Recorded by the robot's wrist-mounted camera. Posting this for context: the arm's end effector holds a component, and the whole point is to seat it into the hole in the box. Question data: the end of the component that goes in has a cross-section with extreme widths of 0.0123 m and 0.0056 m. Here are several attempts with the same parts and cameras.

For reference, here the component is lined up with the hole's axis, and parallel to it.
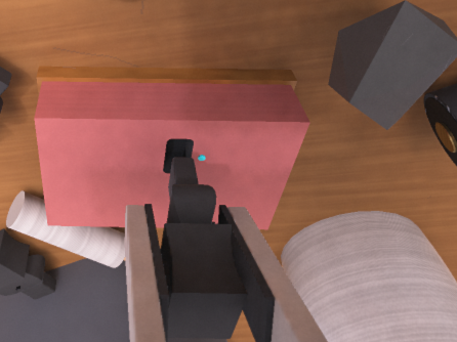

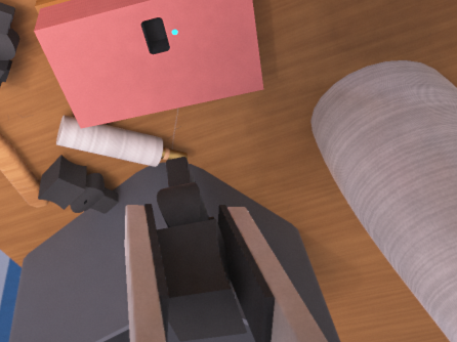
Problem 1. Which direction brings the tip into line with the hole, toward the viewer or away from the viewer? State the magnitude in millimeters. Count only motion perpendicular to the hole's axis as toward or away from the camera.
Toward, 13.0 mm

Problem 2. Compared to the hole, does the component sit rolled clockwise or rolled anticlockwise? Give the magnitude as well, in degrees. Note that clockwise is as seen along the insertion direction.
Anticlockwise, 2°
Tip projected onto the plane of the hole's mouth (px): [164, 66]

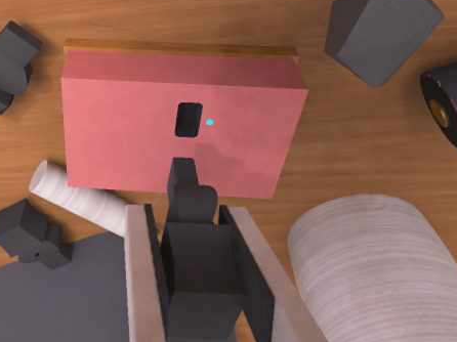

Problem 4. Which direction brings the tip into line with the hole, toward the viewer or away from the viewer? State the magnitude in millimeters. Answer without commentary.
Away, 0.9 mm

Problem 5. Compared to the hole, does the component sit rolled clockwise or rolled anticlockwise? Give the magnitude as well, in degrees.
Clockwise, 3°
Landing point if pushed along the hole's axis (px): [174, 119]

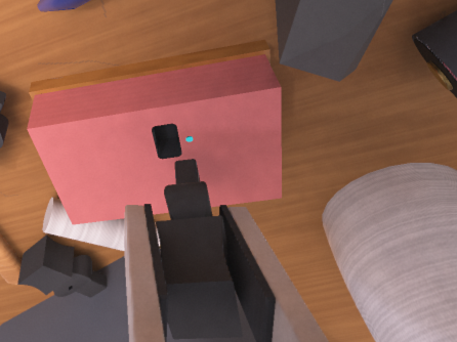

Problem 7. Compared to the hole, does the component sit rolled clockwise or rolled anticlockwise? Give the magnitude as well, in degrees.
Anticlockwise, 1°
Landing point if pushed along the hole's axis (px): [182, 140]

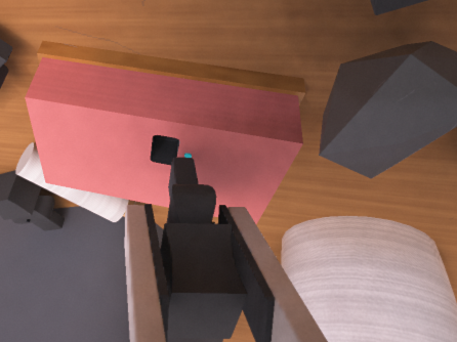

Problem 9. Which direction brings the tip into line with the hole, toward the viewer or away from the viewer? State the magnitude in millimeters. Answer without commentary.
Toward, 0.2 mm

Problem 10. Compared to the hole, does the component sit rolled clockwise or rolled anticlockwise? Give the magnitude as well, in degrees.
0°
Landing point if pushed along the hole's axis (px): [182, 154]

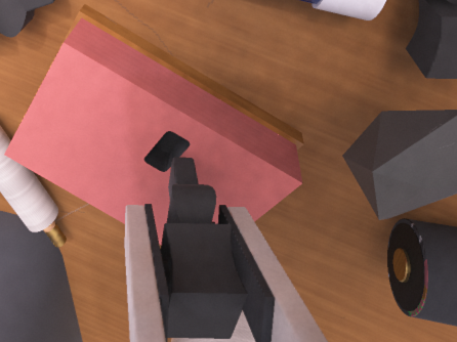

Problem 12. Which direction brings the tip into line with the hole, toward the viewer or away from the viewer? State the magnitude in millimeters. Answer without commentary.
Toward, 2.9 mm

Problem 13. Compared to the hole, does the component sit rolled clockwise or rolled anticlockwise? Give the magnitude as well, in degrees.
Anticlockwise, 26°
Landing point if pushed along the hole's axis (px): [181, 163]

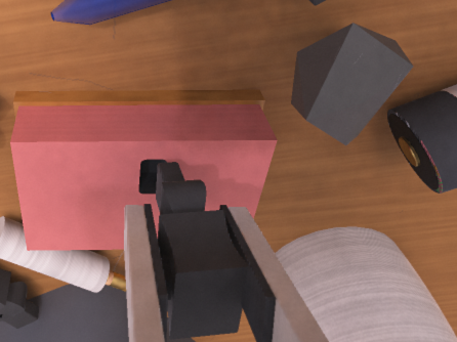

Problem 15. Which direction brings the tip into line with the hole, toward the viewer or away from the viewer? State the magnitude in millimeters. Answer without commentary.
Away, 3.2 mm

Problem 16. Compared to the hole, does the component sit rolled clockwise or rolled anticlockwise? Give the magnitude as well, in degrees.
0°
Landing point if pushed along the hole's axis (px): [164, 167]

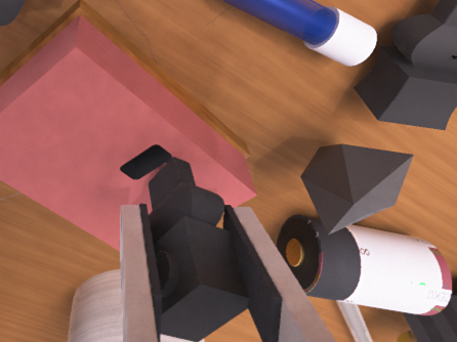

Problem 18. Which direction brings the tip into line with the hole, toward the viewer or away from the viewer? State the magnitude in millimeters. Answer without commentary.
Toward, 1.9 mm

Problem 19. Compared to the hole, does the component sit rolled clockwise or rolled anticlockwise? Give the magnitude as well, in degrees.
Anticlockwise, 14°
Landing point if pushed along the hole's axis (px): [167, 165]
